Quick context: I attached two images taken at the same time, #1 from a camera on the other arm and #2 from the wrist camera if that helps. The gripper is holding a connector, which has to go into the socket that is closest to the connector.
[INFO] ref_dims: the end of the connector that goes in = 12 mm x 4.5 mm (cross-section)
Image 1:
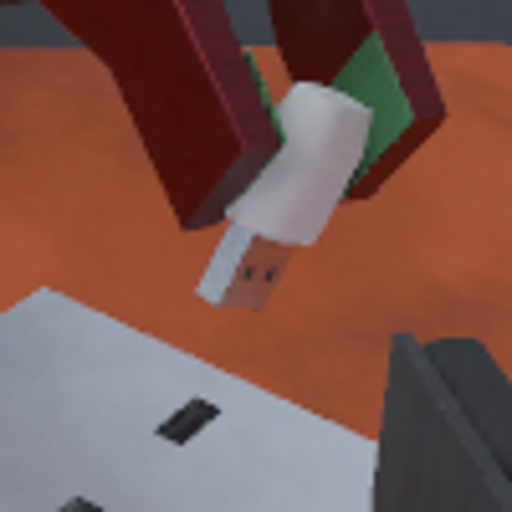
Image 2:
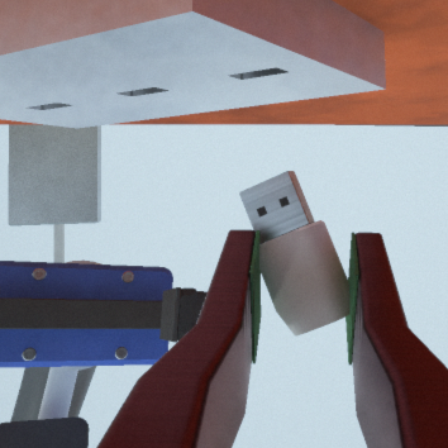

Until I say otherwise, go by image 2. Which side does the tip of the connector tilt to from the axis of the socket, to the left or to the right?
left
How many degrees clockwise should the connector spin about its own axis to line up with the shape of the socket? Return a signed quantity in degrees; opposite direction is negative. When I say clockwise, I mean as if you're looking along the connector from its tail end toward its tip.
-14.3
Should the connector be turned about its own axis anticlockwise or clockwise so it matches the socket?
anticlockwise
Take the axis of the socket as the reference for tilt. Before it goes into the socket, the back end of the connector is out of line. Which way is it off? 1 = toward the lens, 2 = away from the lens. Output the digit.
1
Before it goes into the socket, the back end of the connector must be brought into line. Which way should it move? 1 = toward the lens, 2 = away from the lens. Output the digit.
2
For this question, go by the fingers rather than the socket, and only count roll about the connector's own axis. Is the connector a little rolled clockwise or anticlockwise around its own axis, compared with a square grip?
anticlockwise
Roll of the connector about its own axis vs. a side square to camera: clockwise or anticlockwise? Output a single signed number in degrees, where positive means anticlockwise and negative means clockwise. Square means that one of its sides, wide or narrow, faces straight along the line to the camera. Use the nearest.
+18.3
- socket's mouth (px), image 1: [188, 420]
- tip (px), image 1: [229, 300]
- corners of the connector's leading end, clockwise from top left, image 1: [194, 291], [242, 294], [264, 310], [216, 307]
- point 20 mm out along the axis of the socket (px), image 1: [213, 311]
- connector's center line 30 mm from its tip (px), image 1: [329, 109]
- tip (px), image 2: [266, 181]
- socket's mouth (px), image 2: [258, 73]
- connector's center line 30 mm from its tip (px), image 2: [319, 314]
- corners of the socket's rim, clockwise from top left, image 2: [226, 75], [276, 67], [290, 72], [241, 79]
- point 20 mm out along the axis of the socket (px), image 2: [260, 167]
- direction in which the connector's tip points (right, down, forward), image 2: [-0.38, -0.92, 0.11]
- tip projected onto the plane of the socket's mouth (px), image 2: [264, 75]
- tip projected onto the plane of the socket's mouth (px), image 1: [200, 426]
